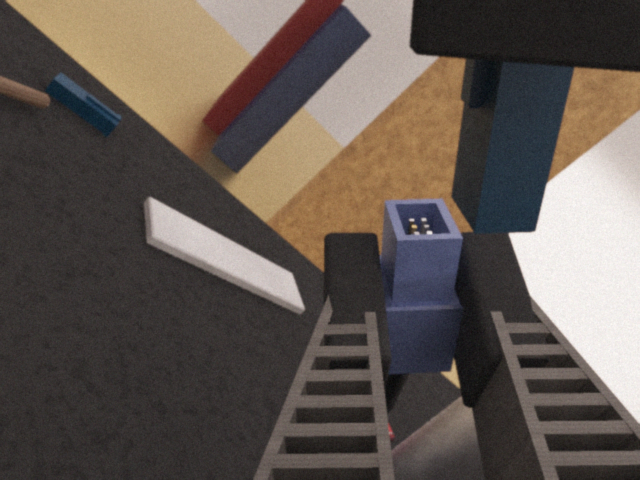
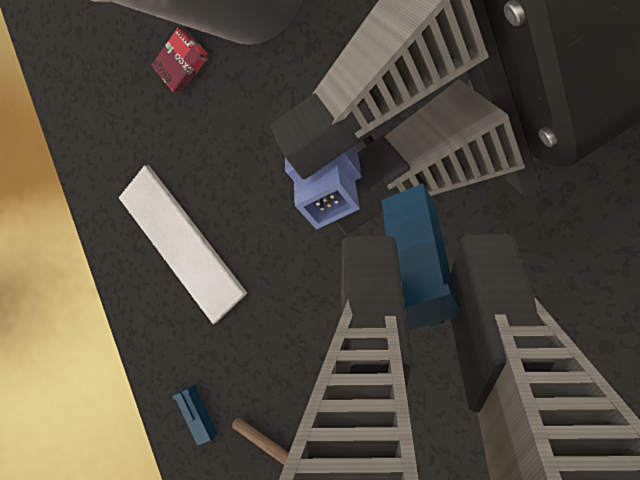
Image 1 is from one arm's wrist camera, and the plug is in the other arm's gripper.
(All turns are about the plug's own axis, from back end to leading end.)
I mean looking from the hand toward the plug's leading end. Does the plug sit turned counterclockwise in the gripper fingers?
yes
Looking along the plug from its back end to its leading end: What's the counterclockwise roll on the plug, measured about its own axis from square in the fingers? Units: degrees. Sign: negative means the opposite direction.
30
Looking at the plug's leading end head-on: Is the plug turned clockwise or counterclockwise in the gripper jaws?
clockwise
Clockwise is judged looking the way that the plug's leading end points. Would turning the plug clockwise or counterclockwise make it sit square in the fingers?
clockwise
